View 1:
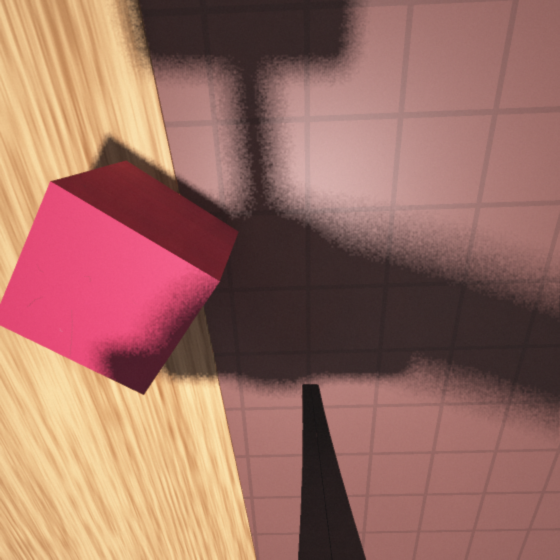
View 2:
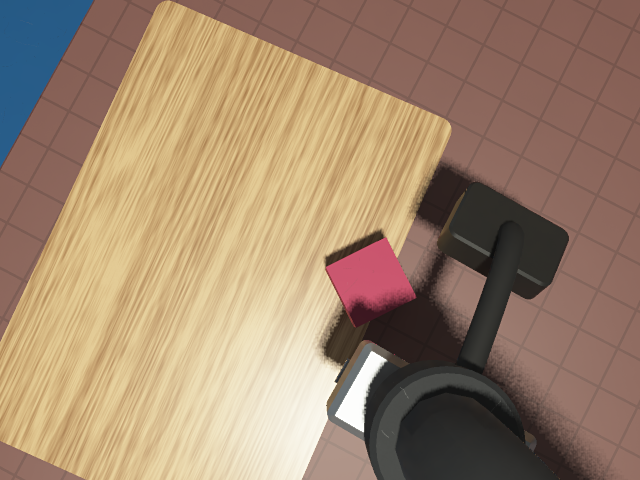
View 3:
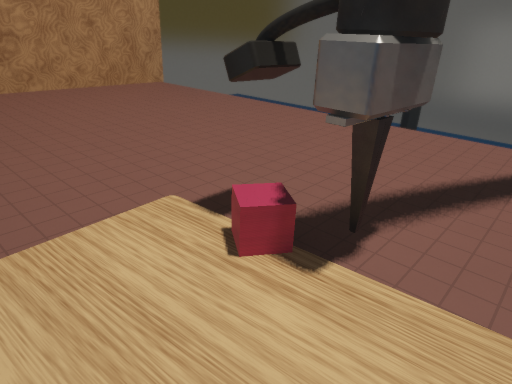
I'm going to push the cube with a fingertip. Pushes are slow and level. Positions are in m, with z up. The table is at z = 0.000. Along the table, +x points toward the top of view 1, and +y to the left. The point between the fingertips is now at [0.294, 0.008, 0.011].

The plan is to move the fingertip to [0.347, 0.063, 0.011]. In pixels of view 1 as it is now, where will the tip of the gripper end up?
[164, 271]

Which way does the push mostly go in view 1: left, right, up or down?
left

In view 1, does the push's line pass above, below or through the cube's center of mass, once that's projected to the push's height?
Through it

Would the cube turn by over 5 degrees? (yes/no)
no
